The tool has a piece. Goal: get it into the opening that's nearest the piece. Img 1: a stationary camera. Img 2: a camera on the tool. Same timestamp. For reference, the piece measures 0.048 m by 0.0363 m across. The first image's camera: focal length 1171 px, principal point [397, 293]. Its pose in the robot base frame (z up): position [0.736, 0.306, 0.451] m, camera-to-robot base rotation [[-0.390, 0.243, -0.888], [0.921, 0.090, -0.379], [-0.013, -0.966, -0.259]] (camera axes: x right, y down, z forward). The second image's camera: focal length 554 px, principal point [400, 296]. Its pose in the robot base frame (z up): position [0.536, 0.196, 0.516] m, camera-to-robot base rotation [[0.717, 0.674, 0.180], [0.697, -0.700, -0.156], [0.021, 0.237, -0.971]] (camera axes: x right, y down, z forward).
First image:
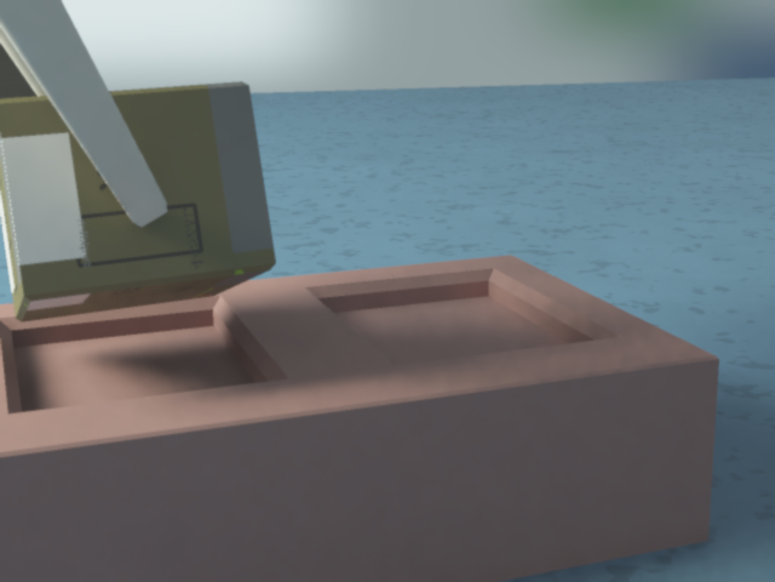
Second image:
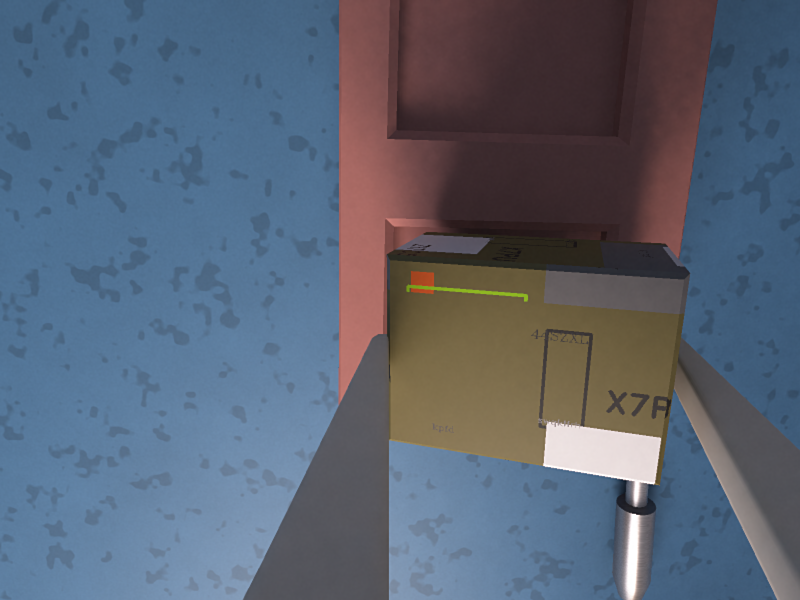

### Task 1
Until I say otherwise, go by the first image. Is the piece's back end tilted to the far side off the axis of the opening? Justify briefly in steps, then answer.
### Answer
If it were straight, the piece would be seen about 75° from end-on
It's seen about 94° from end-on
Its back end leans 94 - 75 = 19° to the far side, so its leading end points to the near side
Final answer: Yes
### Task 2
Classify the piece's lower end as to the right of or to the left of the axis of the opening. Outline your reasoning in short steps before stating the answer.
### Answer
Leading end at [135, 298], opening at [130, 345]
Gap along the axis ≈ 9.8 mm
Pushed straight in, it lands at [139, 355]
Its miss has a component of 8.1 px right
Scale that way ≈ 6.1 px/mm
Offset = 8.1 / 6.1 = 1.3 mm
Final answer: Right
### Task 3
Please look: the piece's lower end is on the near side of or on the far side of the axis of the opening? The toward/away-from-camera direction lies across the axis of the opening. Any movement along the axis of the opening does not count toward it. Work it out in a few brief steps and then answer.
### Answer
The first image: leading end at [135, 298], opening at [130, 345]
The second image: leading end at [533, 319], opening at [496, 310]
Let g be the gap along the axis, d the offset away from the first image's camera, and s the offset to the right in the first image
s ≈ 1.3 mm
In the first image it looks 7.7 mm out along the axis: 0.96 g + 0.29 d = 7.7
In the second image it looks 6.2 mm out along the axis: 0.32 g - 0.66 d - 0.67 s = 6.2
Solving: g = 9.8 mm, d = -6.0 mm
Final answer: Near side
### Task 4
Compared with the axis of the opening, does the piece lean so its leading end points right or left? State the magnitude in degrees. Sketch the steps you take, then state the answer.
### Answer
Leading end at [135, 298]
10 mm back along its center line: [126, 238]
If it were straight, that would be at [131, 238]
The difference has a component of 4.4 px left
At about 6.3 px/mm, that's 4.4 / 6.3 = 0.7 mm
Its back end leans asin(0.7 / 10) = 4° that way, so its leading end points right
Final answer: Right, 4 degrees
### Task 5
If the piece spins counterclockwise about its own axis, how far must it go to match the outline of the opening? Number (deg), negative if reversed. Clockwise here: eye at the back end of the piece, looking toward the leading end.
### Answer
-1
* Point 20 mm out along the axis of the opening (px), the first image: [122, 230]
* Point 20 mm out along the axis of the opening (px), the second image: [516, 336]
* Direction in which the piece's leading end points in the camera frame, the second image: [0.30, -0.25, 0.92]
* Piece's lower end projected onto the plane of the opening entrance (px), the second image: [522, 307]
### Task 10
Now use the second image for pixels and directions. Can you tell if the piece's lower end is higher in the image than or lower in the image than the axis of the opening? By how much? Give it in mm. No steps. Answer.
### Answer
Higher, 0.5 mm
